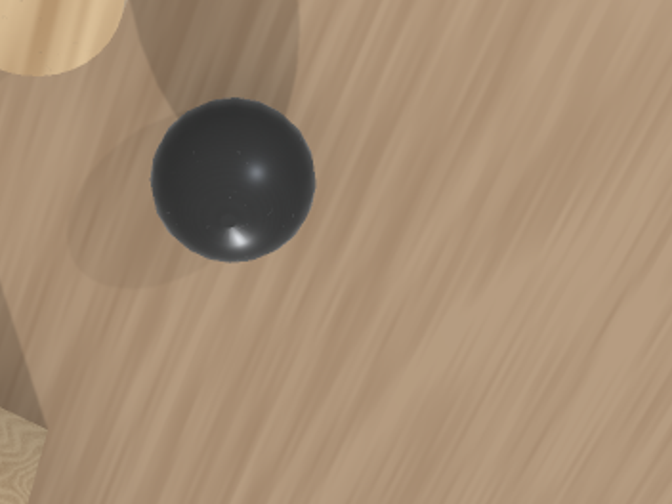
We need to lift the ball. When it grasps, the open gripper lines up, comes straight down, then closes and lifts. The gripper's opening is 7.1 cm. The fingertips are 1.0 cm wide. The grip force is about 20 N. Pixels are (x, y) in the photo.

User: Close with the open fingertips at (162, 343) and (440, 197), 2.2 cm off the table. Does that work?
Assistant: No
